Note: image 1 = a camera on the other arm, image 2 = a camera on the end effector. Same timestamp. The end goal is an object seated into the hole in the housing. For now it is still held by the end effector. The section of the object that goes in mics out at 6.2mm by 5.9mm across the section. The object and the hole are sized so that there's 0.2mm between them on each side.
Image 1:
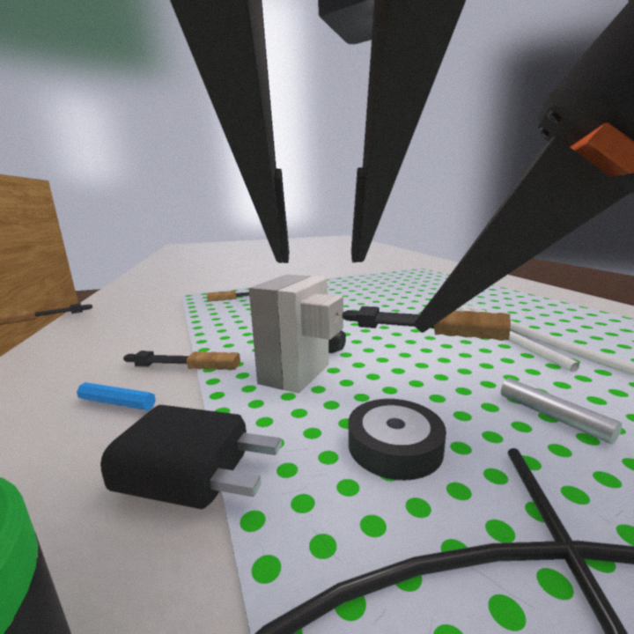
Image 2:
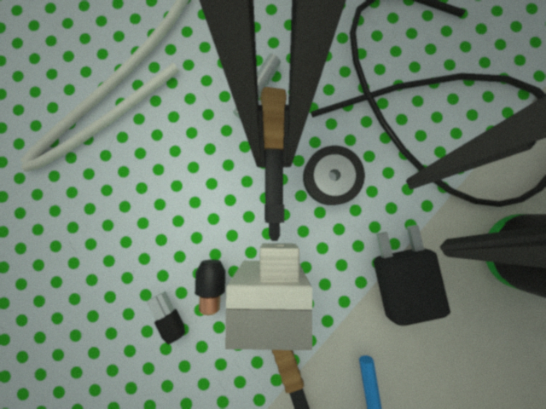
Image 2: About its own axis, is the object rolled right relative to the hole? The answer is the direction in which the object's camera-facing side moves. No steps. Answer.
yes

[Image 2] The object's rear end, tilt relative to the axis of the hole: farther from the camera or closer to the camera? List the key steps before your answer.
If it were straight, the object would be seen about 83° from end-on
It's seen about 81° from end-on
Its rear end leans 83 - 81 = 2° closer to the camera, so its tip points farther from the camera
Answer: closer

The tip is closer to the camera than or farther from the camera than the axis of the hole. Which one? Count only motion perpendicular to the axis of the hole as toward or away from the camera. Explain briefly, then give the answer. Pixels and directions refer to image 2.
Image 2: tip at (274, 240), hole at (279, 245)
Image 1: tip at (343, 315), hole at (336, 317)
Let g be the gap along the axis, d the offset away from image 2's camera, and s the offset to the right in image 2
s ≈ -2.6 mm
In image 2 it looks 2.7 mm out along the axis: 0.99 g + 0.14 d = 2.7
In image 1 it looks -1.8 mm across the axis (down is positive): 0.95 d + 0.32 s = -1.8
Solving: g = 2.9 mm, d = -1.0 mm
Answer: closer
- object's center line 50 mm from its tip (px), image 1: (435, 321)
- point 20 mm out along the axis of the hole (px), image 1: (370, 321)
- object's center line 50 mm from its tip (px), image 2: (273, 150)
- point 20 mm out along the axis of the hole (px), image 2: (279, 209)
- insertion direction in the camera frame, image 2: [-0.01, 1.00, -0.04]
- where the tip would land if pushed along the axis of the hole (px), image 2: (274, 245)
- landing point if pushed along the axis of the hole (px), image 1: (338, 314)

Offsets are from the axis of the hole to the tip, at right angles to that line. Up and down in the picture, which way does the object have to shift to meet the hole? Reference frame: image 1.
Down

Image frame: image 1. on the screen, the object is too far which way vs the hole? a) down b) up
b
